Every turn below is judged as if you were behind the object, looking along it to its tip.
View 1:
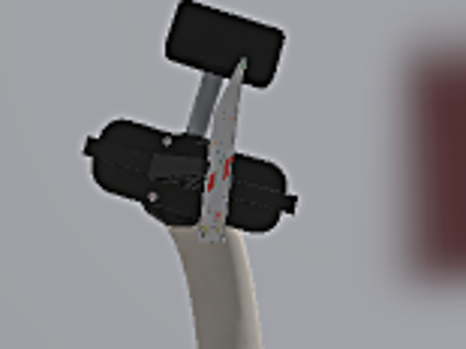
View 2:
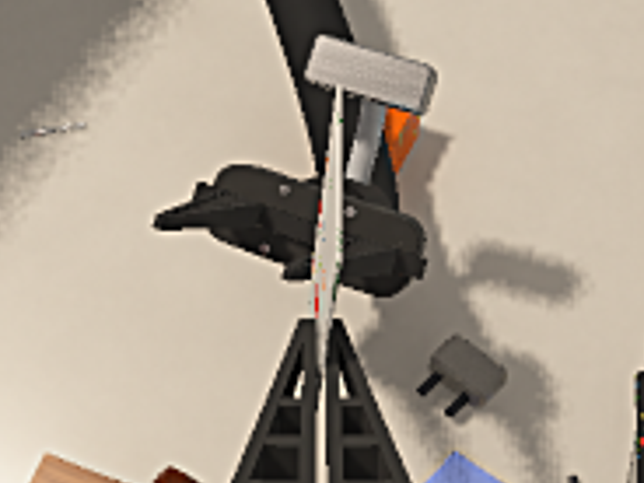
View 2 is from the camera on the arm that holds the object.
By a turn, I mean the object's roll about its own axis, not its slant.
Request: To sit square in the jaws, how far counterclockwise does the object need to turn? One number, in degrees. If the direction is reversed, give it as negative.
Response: 7
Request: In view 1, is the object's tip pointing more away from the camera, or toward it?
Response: Toward
